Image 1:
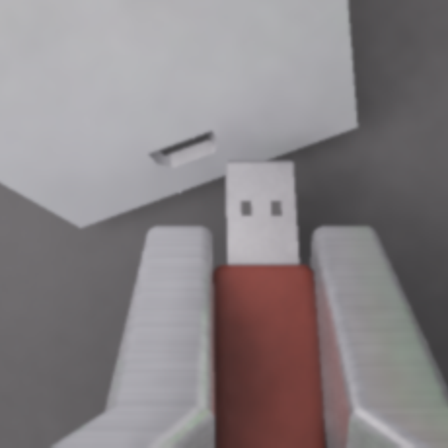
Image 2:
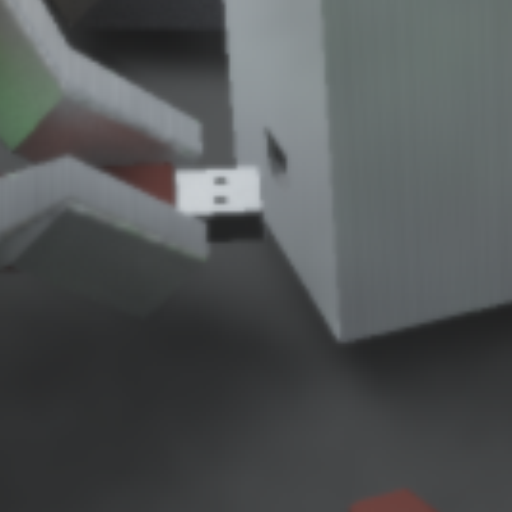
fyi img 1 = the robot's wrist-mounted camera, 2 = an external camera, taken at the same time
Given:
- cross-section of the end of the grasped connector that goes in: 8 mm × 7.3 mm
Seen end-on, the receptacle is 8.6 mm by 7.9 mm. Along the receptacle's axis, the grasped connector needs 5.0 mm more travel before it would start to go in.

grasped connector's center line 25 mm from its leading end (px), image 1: (266, 399)

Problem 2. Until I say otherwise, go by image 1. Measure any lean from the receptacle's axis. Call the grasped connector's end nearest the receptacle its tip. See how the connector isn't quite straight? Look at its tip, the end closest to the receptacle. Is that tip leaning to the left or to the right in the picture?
Right

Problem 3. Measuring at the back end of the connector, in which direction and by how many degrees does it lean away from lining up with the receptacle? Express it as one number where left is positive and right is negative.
+17°
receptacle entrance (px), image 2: (277, 164)
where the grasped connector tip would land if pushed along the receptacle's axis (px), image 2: (296, 198)
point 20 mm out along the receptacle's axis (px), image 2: (143, 195)
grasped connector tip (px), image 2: (263, 206)
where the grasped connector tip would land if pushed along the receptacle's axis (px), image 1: (245, 132)
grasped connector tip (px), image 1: (257, 168)

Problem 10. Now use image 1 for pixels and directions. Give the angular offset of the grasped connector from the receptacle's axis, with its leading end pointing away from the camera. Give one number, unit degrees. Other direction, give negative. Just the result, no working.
-2
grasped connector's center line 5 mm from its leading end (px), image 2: (227, 208)
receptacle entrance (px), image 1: (186, 151)
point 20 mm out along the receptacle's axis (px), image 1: (234, 313)

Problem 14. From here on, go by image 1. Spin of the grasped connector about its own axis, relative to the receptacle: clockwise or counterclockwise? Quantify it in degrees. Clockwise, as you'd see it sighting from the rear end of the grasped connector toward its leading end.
clockwise, 12°
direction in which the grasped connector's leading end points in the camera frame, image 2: [0.99, -0.08, -0.10]
